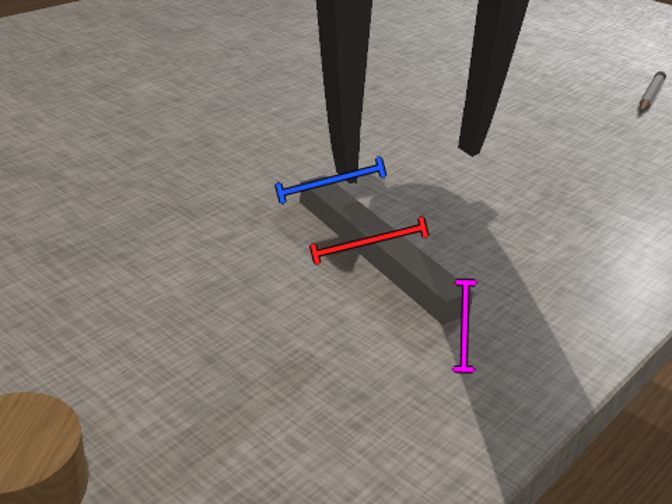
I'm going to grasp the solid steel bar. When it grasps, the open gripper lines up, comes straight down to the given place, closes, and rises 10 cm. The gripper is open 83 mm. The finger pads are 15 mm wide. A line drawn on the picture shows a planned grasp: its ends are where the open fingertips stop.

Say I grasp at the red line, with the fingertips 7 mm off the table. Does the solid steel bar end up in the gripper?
Yes
